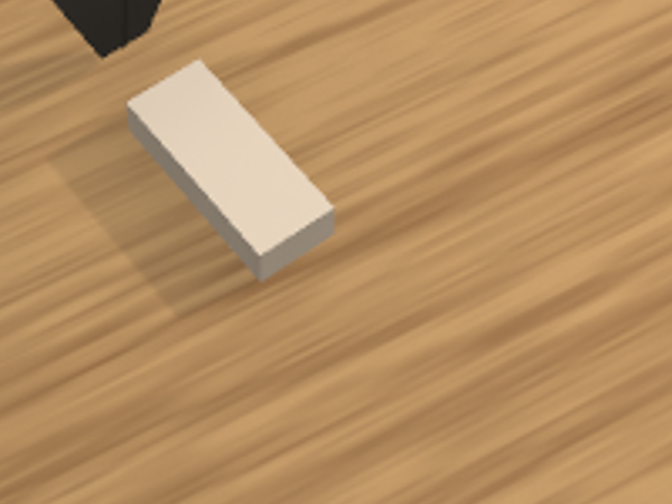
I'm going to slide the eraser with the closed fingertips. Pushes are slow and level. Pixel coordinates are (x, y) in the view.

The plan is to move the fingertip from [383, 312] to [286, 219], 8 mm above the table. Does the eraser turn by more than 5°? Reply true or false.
false
